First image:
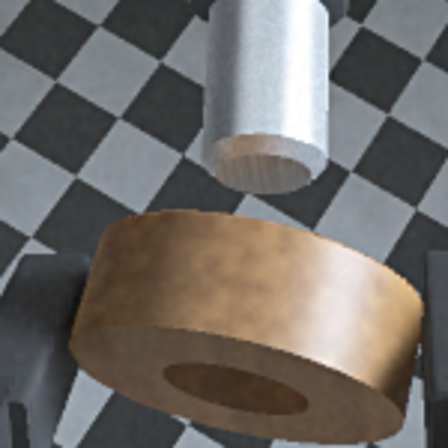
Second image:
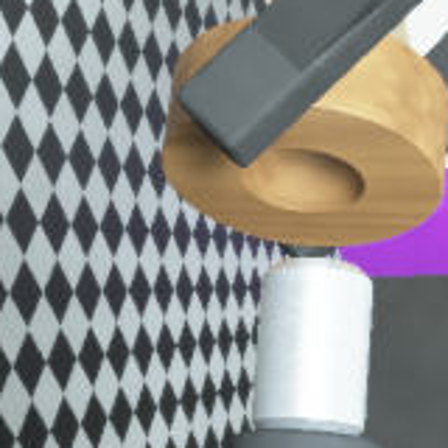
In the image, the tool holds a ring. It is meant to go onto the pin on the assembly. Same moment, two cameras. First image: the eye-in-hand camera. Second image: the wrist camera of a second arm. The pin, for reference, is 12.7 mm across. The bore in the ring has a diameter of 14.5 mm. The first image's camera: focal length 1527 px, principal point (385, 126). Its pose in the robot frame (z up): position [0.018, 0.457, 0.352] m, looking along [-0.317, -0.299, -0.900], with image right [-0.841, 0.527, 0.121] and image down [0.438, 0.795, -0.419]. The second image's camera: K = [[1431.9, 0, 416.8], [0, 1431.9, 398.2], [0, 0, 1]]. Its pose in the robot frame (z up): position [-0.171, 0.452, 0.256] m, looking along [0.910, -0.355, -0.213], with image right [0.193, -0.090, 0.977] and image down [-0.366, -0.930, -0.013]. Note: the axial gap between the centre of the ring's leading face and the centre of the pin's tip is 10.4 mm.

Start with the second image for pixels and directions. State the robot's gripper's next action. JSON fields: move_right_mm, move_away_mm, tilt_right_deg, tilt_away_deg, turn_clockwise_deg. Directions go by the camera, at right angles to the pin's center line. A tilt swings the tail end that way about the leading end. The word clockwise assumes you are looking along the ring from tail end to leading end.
{"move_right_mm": 2.5, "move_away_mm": -0.5, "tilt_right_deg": -2, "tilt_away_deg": -11, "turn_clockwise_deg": 0}
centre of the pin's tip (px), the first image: (263, 174)
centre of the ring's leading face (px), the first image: (262, 281)
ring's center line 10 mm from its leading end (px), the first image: (238, 377)
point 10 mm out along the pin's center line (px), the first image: (260, 268)
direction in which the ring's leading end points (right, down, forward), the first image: [0.19, -0.88, 0.44]
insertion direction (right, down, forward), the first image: [-0.01, -0.89, 0.45]
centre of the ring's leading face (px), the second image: (302, 181)
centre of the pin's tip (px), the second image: (318, 268)
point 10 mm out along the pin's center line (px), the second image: (324, 185)
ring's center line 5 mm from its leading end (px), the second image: (307, 144)
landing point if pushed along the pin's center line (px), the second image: (296, 268)
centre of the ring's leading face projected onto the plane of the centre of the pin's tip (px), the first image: (265, 185)
